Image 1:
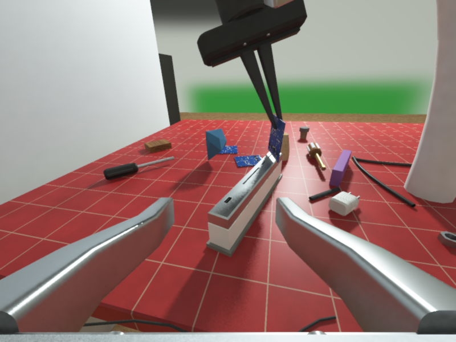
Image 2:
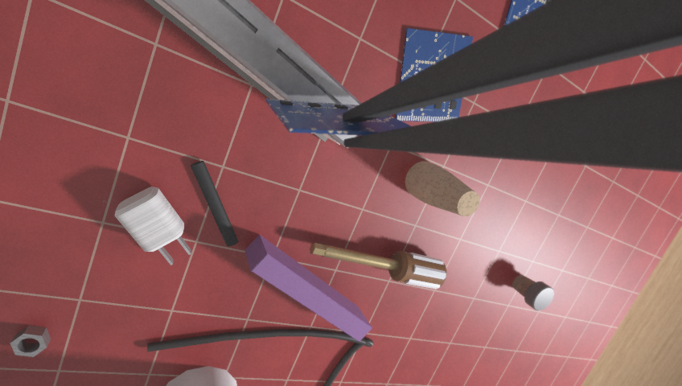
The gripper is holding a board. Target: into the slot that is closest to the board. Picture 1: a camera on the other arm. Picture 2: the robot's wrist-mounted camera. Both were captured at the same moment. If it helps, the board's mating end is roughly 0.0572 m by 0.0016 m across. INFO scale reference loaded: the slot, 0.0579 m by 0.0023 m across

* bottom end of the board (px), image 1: (272, 155)
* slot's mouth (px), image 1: (267, 158)
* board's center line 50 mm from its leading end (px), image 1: (277, 126)
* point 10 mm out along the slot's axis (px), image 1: (267, 152)
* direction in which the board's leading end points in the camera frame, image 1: [-0.04, 0.88, 0.48]
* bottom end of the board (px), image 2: (320, 103)
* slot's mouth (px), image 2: (320, 87)
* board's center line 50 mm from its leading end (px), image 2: (351, 125)
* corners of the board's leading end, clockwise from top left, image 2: (267, 98), (368, 105), (367, 108), (267, 101)
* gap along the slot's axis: 5 mm
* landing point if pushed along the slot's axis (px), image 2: (317, 102)
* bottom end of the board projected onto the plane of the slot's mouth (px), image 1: (272, 158)
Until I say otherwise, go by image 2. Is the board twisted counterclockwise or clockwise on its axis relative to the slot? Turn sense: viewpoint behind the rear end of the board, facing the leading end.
counterclockwise
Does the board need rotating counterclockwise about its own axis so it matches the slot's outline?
no
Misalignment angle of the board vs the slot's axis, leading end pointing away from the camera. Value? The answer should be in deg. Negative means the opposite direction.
2
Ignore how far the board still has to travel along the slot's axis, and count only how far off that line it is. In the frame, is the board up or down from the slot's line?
It's down from the line in the frame.
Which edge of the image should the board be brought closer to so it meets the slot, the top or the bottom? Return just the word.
top
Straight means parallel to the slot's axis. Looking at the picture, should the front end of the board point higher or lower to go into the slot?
lower
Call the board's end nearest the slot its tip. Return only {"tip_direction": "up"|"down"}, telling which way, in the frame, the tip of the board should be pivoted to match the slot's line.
{"tip_direction": "down"}
